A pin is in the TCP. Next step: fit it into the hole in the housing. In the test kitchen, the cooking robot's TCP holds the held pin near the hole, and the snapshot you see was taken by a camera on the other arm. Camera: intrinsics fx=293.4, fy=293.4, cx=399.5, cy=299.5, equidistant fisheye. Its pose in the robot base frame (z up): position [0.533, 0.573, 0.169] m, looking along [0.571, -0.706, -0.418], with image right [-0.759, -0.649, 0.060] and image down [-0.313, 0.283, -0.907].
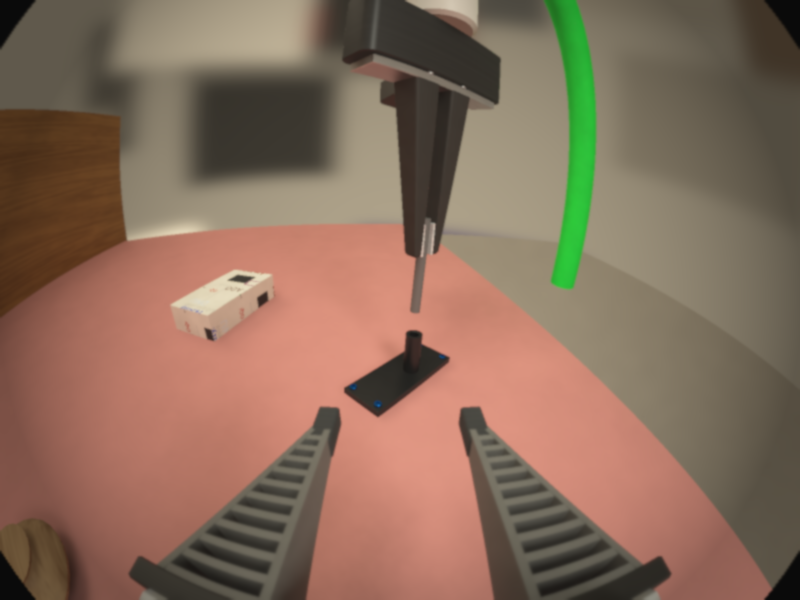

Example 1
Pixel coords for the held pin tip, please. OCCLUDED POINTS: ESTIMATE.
[414, 311]
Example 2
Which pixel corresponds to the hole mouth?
[414, 334]
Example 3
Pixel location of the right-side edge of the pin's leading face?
[419, 311]
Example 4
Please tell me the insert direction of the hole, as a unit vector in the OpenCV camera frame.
[-0.06, 0.91, 0.42]
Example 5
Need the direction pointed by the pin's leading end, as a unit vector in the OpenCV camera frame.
[-0.08, 0.91, 0.41]
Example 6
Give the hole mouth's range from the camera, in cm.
24.3 cm
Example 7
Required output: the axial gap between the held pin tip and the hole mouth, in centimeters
1.91 cm
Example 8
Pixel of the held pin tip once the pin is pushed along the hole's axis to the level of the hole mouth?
[413, 331]
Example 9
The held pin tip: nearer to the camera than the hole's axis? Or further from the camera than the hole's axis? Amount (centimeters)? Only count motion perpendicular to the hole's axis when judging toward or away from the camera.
Further, 0.41 cm
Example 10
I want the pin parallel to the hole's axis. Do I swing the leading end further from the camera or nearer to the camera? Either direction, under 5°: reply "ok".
ok
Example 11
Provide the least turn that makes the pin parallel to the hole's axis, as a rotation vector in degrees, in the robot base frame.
[-1, 1, 0]
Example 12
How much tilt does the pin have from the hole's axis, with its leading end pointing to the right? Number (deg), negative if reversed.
-1
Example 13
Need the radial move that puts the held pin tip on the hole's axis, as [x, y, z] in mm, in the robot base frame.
[-3.4, 2.6, 0.0]
